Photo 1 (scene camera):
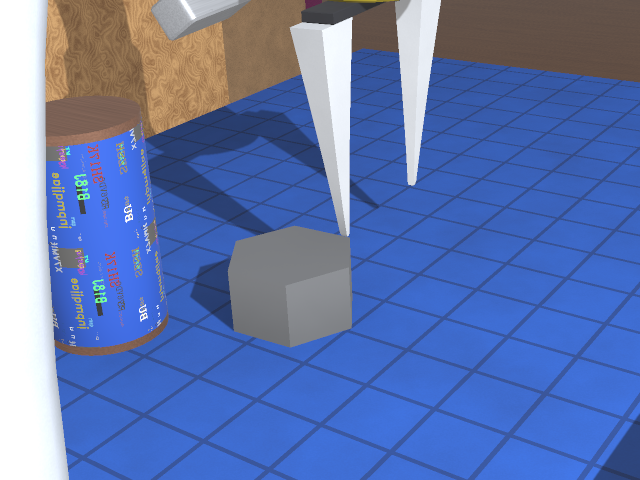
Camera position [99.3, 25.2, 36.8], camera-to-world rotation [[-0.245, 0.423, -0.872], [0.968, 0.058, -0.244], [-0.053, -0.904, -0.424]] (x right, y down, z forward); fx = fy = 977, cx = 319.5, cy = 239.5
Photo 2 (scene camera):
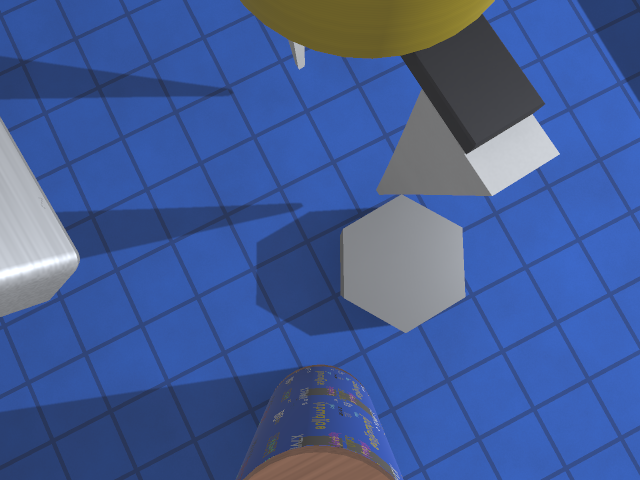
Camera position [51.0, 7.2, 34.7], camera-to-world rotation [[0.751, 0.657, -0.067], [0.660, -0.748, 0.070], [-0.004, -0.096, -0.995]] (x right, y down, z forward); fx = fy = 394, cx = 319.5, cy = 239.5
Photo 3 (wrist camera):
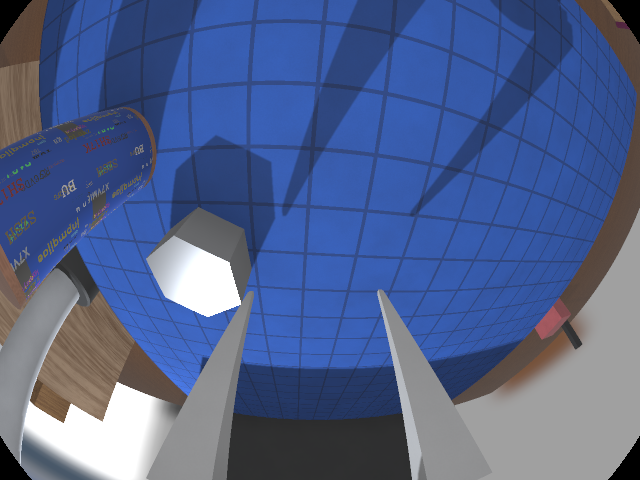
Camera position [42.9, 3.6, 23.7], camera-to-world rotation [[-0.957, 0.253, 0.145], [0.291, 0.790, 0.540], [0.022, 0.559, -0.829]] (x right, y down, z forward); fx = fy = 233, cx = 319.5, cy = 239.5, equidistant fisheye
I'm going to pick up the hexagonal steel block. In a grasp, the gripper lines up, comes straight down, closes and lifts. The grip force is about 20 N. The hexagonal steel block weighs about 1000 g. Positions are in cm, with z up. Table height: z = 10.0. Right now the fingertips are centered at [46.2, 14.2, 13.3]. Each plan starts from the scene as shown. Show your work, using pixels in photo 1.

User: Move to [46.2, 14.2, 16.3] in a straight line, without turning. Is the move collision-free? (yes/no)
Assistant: Path of the gripper's tip: [380, 208] to [378, 161]
Height above the table: 3.3 cm to 6.3 cm
Nothing is in the way.
Answer: yes

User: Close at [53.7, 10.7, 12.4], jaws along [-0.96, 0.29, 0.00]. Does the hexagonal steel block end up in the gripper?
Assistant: Open fingertips: [248, 306] and [329, 244]
Their height above the table: 2.4 cm
Way in: clear.
The fingers overlap it by 1.2 cm from their tips.
Width at the pads: 6.3 cm
Once gripped, the pads press on it head-on.
Weight: about 1000 g
Center of mass: [292, 283], 0.2 cm horizontally from the middle of where it's gripped
The pads can hold that.
Answer: Yes

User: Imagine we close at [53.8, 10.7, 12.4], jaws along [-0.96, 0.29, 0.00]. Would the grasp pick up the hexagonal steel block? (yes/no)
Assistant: Open fingertips: [249, 307] and [330, 244]
Their height above the table: 2.4 cm
Way in: clear.
The fingers overlap it by 1.2 cm from their tips.
Width at the pads: 6.3 cm
Once gripped, the pads press on it head-on.
Weight: about 1000 g
Center of mass: [292, 283], 0.1 cm horizontally from the middle of where it's gripped
The pads can hold that.
Answer: yes

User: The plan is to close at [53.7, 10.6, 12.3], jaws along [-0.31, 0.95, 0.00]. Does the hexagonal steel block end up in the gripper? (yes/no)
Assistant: Open fingertips: [216, 281] and [364, 270]
Their height above the table: 2.3 cm
Way in: clear.
The fingers overlap it by 1.4 cm from their tips.
Width at the pads: 6.4 cm
Once gripped, the pads press on it about 5° from head-on.
Weight: about 1000 g
Center of mass: [292, 283], 0.1 cm horizontally from the middle of where it's gripped
The pads can hold that.
Answer: yes

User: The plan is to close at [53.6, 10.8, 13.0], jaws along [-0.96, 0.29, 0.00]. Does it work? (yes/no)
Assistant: Open fingertips: [250, 295] and [331, 234]
Their height above the table: 3.0 cm
Way in: clear.
The fingers overlap it by 0.7 cm from their tips.
Width at the pads: 6.3 cm
Once gripped, the pads press on it head-on.
Weight: about 1000 g
Center of mass: [292, 283], 0.1 cm horizontally from the middle of where it's gripped
The pads can hold that.
Answer: yes

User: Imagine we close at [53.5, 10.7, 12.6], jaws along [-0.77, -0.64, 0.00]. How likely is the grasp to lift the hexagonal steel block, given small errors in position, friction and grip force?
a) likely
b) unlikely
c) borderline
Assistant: Open fingertips: [263, 242] and [324, 300]
Their height above the table: 2.6 cm
Way in: clear.
The fingers overlap it by 1.1 cm from their tips.
Width at the pads: 6.3 cm
Once gripped, the pads press on it head-on.
Weight: about 1000 g
Center of mass: [292, 283], 0.1 cm horizontally from the middle of where it's gripped
The pads can hold that.
Answer: a
